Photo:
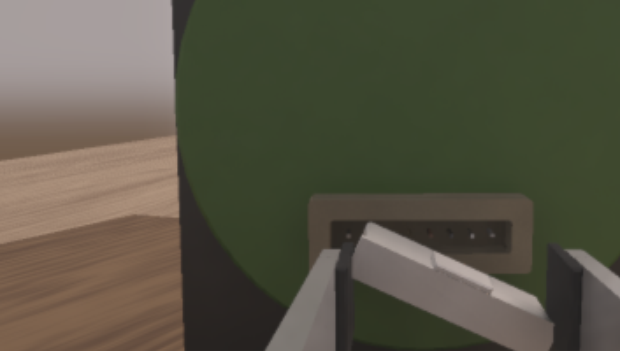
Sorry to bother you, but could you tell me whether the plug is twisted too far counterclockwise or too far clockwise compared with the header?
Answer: Clockwise
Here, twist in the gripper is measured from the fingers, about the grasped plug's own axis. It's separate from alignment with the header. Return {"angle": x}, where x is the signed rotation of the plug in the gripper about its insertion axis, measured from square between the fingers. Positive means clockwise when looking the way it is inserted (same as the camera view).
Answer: {"angle": 24.6}
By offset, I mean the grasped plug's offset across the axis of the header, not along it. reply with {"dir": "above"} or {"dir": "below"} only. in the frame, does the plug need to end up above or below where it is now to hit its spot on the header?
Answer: {"dir": "above"}
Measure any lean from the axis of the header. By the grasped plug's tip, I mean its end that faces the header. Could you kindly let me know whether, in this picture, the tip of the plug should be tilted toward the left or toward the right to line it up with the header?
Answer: The tip should be tilted toward the left.
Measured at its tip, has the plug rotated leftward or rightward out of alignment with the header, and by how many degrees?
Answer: Rightward, 2.4°
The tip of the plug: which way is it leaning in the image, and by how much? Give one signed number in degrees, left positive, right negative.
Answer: -2.4°
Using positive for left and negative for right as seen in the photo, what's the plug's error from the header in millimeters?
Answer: -5 mm
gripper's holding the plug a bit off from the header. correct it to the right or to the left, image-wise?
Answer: to the left
